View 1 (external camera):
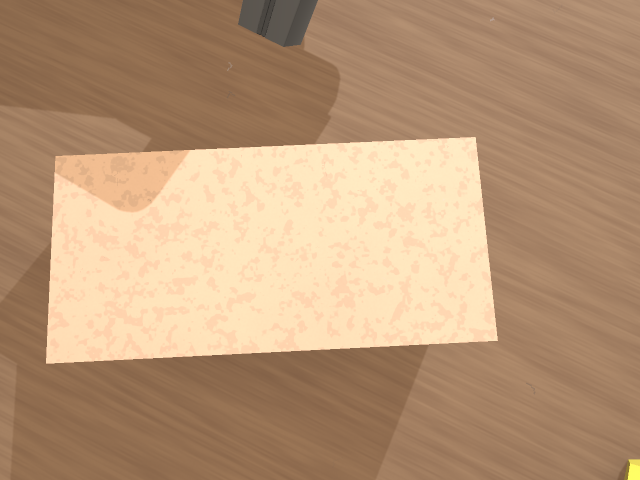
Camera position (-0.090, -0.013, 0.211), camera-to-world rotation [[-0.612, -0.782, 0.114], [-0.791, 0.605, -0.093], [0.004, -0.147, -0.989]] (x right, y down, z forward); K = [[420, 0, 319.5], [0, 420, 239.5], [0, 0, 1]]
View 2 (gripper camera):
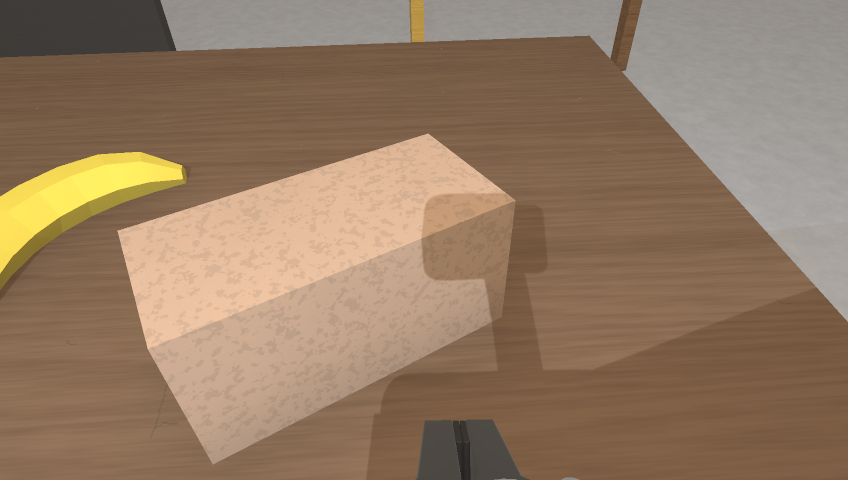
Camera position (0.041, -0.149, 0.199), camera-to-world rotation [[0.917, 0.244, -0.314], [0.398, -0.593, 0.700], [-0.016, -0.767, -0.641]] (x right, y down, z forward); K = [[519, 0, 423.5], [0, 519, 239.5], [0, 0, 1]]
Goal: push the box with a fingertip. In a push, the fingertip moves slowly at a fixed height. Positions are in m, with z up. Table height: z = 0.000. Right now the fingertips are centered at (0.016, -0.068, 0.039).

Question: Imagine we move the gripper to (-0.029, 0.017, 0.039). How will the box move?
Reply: It slides, and turns counterclockwise by about 20° (seen from above).

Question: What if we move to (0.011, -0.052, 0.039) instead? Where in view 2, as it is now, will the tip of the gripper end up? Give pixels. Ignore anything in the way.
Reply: (461, 407)

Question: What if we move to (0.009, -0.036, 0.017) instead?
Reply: (470, 403)

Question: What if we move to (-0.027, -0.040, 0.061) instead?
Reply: (376, 309)
